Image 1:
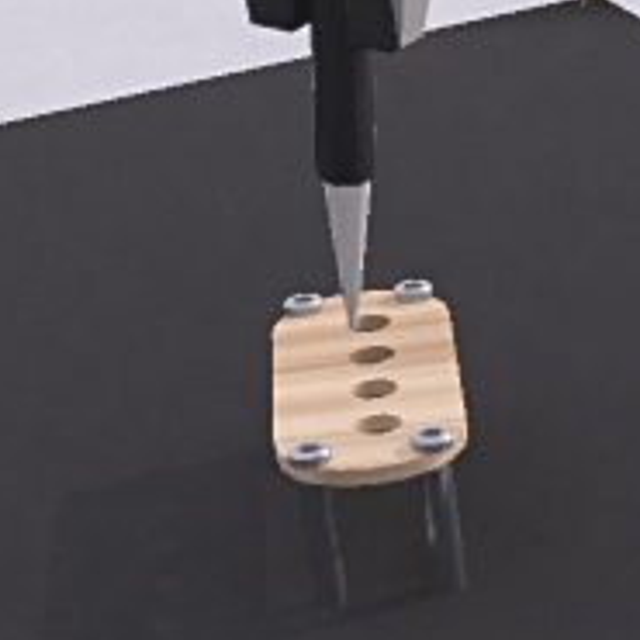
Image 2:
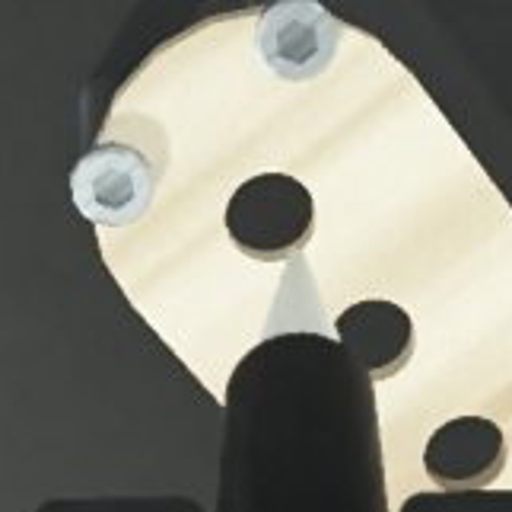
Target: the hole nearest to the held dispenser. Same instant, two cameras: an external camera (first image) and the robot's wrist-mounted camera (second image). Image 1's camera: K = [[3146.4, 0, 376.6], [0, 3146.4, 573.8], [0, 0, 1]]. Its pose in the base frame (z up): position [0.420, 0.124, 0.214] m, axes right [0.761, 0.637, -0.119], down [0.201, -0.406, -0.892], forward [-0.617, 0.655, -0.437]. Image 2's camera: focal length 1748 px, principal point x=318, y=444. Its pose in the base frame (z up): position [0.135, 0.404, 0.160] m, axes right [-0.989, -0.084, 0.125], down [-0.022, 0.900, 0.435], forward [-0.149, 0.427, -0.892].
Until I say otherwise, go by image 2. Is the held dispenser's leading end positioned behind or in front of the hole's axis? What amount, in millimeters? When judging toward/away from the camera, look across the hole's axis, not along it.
in front, 2.6 mm

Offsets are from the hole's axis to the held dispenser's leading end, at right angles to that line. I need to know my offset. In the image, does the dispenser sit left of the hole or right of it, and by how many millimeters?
Right of it, 0.9 mm

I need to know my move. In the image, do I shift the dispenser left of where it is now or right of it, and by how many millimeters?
Left of it, 0.9 mm

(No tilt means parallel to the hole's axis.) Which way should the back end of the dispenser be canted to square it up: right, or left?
It should be canted right.

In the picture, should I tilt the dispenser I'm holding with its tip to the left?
Yes
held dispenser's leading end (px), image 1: x=352, y=325
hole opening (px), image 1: x=377, y=424
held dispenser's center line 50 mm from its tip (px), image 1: x=340, y=6
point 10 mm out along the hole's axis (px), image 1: x=369, y=364
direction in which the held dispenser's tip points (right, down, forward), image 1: [0.03, 0.87, 0.49]
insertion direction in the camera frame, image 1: [0.12, 0.89, 0.44]
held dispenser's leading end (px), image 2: x=296, y=258
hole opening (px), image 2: x=271, y=217
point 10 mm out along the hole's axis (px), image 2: x=284, y=259
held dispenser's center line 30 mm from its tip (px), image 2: x=300, y=441
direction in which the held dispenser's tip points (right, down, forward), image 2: [-0.02, -0.44, 0.90]
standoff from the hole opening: 17.3 mm
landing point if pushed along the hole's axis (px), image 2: x=272, y=185
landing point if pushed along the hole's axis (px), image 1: x=366, y=431
